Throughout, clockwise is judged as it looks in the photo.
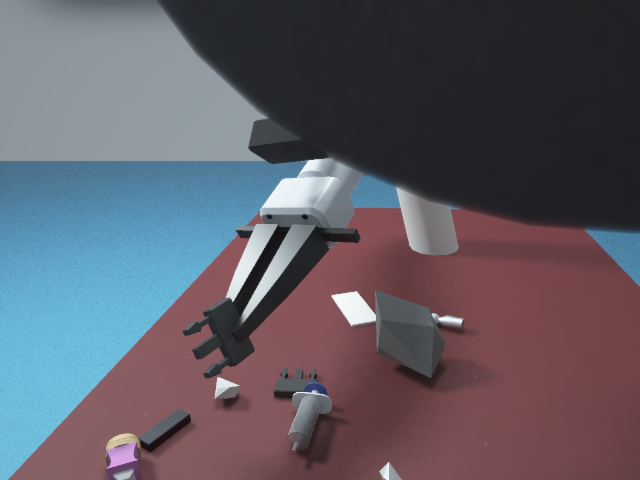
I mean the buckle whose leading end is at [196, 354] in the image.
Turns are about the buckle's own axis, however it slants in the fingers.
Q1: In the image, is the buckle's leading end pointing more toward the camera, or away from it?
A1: Toward
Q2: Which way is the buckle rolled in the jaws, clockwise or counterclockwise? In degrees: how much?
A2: 17° counterclockwise
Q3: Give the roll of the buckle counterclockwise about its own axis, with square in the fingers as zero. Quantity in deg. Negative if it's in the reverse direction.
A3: 17
